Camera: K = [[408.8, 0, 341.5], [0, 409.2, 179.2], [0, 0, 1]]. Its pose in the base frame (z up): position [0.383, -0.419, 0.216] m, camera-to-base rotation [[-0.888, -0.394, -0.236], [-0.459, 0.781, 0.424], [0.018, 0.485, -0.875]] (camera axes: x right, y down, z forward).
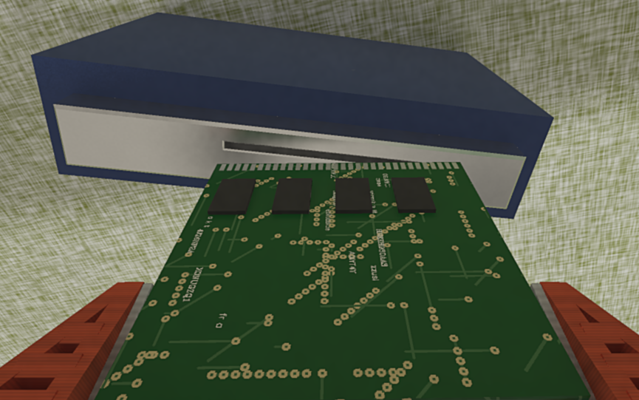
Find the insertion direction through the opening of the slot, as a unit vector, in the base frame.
[0.00, 0.00, -1.00]
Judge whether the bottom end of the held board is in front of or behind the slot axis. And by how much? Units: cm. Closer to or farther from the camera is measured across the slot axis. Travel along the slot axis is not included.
In front, 0.25 cm
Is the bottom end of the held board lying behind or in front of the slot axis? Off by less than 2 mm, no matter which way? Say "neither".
In front
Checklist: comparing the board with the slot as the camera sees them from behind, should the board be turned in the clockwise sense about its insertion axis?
Yes
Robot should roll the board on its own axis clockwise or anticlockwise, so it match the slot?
clockwise
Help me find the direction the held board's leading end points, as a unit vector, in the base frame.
[0.01, -0.03, -1.00]
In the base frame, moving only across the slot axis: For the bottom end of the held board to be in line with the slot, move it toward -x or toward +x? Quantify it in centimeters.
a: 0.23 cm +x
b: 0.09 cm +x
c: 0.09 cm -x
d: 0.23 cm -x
c
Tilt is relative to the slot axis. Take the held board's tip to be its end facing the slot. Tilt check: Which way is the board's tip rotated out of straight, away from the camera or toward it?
The tip is rotated 2° toward the camera.
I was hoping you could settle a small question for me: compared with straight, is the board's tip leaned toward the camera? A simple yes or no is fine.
Yes
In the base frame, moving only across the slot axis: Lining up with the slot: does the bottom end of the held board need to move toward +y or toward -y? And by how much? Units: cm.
+y, 0.23 cm
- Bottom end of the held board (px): [339, 165]
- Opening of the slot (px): [337, 157]
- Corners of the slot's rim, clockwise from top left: [226, 142], [446, 166], [444, 172], [226, 149]
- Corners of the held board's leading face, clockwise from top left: [221, 163], [455, 161], [454, 166], [222, 168]
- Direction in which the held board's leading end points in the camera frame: [-0.01, -0.51, 0.86]
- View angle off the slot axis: 26 deg
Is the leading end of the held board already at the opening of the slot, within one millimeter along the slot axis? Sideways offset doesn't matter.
No
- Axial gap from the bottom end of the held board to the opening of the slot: 0.96 cm
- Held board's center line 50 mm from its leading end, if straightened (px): [342, 302]
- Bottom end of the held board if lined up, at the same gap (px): [338, 173]
